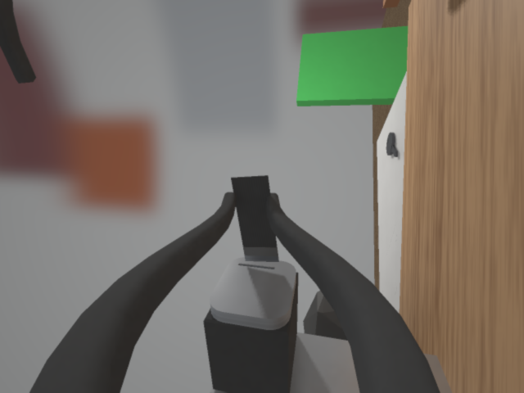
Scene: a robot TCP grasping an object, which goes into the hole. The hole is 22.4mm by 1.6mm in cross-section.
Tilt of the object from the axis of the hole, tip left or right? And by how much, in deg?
Right, 6°
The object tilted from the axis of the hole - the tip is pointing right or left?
Right
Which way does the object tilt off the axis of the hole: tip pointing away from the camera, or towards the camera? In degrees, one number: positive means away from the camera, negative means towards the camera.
-1
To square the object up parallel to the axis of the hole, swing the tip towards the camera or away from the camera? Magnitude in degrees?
Away, 1°
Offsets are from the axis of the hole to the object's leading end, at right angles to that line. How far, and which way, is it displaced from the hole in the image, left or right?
4 mm right
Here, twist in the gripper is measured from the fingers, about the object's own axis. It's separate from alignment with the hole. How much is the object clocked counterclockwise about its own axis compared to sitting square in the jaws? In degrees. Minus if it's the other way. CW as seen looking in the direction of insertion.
-15
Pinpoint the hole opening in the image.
x=256, y=266
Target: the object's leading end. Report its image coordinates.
x=262, y=261
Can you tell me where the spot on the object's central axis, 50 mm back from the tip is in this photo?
x=250, y=183
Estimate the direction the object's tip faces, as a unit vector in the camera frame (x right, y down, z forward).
[0.13, 0.93, 0.33]
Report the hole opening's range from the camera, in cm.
16.5 cm
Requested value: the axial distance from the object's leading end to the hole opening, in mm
3 mm
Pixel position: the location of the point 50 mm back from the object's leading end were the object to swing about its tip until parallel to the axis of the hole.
x=259, y=183
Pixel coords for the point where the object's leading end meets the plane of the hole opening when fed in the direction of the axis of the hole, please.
x=262, y=265
